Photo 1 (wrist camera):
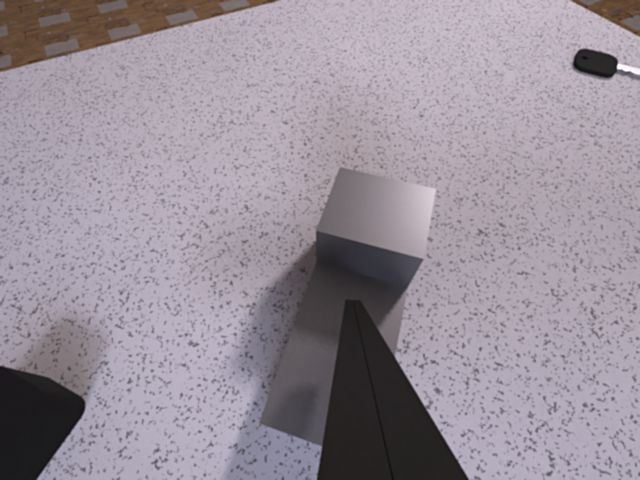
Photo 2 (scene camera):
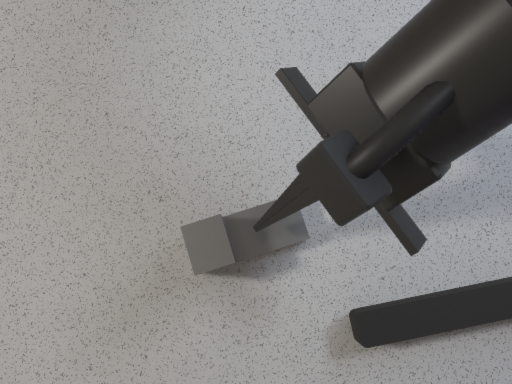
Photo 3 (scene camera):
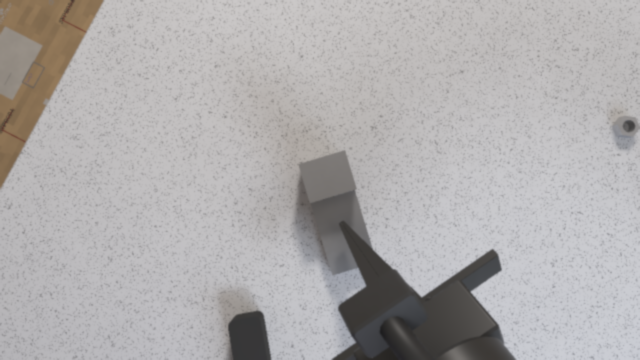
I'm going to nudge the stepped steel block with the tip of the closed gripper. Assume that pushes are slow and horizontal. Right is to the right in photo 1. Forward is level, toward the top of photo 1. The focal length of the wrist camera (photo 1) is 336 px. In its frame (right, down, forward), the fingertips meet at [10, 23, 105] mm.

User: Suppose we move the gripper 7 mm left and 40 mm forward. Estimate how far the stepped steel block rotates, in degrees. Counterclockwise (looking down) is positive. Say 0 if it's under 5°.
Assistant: -11

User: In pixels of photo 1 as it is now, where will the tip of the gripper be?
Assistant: [328, 208]

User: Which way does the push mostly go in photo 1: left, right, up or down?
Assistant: up

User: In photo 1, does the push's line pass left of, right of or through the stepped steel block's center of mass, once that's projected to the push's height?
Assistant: Left of it
